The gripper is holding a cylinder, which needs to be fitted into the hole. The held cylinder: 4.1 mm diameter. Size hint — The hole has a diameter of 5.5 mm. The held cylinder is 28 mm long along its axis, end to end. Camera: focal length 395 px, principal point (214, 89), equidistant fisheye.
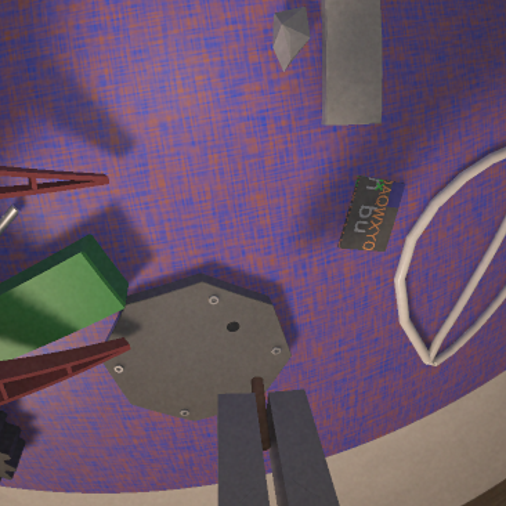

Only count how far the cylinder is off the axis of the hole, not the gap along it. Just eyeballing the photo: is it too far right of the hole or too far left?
It's too far right.
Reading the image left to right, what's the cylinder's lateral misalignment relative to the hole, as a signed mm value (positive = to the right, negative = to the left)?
+2.6 mm
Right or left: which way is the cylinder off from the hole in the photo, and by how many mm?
Right, 2.6 mm
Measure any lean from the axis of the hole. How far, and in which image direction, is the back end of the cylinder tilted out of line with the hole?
9° to the left
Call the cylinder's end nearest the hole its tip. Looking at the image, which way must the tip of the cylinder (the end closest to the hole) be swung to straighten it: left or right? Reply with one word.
left
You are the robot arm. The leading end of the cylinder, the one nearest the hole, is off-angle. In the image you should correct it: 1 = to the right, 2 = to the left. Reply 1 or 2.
2
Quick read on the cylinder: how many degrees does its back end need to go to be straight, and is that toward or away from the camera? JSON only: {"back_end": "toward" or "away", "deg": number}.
{"back_end": "toward", "deg": 10}
